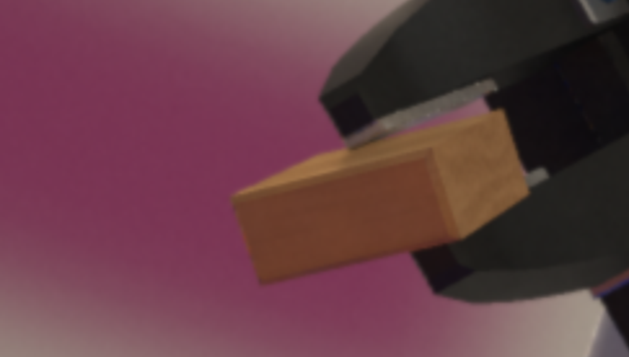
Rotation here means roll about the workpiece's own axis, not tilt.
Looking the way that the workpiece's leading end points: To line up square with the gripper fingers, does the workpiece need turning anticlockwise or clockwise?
clockwise
